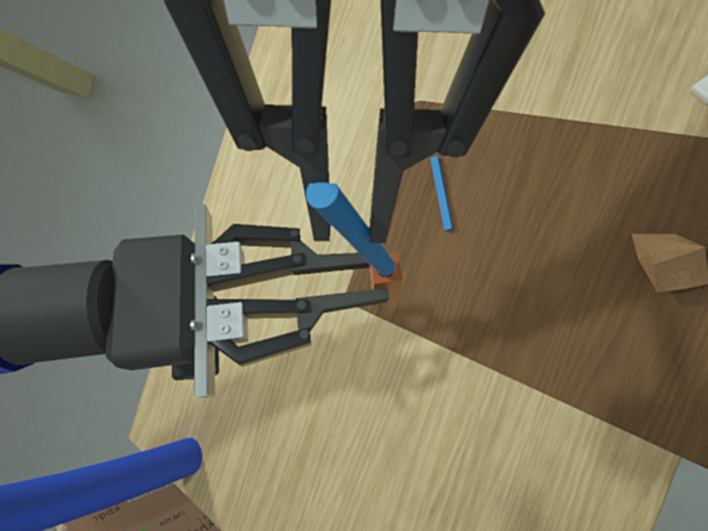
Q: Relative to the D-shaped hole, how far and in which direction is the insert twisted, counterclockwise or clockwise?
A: It's twisted 15° clockwise.
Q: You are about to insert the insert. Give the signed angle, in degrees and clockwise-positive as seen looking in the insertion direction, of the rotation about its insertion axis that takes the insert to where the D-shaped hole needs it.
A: -15°
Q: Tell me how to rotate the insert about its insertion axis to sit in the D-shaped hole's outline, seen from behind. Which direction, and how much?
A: Counterclockwise, 15 degrees
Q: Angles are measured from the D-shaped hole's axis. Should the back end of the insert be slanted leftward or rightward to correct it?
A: It should be slanted rightward.
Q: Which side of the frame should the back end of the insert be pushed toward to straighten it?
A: Right
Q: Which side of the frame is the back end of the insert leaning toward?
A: Left
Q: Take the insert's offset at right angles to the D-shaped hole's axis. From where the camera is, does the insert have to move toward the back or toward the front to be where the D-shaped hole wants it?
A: back
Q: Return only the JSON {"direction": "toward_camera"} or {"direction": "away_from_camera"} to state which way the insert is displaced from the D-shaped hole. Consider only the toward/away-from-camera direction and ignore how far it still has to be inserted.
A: {"direction": "toward_camera"}
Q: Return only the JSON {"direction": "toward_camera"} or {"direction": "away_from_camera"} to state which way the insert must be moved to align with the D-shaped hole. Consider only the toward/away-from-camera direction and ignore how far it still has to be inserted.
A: {"direction": "away_from_camera"}
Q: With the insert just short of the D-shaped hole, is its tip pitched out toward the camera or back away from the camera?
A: Back away from the camera
